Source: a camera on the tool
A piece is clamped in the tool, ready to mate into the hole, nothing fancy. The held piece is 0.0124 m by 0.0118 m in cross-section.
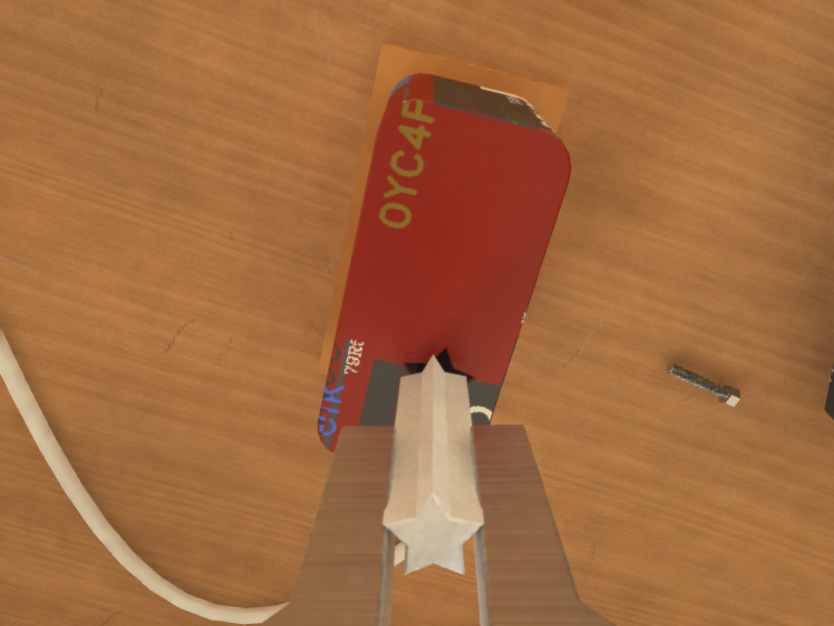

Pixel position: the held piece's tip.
(433, 385)
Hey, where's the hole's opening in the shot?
(437, 380)
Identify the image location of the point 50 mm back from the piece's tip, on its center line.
(433, 536)
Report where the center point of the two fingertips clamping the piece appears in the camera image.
(433, 460)
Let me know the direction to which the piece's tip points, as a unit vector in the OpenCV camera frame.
[0.02, -0.27, 0.96]
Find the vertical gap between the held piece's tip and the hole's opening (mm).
2.9 mm
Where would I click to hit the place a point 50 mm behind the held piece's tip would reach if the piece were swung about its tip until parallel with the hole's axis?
(436, 588)
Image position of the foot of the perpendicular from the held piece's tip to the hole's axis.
(437, 388)
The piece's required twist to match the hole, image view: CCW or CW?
CW
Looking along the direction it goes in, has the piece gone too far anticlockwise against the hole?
Yes
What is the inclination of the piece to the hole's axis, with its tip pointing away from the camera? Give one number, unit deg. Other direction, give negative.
9.1
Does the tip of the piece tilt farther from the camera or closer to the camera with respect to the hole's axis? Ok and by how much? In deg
farther, 9.1 deg
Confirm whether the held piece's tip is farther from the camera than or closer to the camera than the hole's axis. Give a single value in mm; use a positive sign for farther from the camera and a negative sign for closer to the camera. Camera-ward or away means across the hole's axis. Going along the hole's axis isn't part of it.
-0.6
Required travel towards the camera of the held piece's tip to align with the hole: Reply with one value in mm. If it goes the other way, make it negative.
-0.6
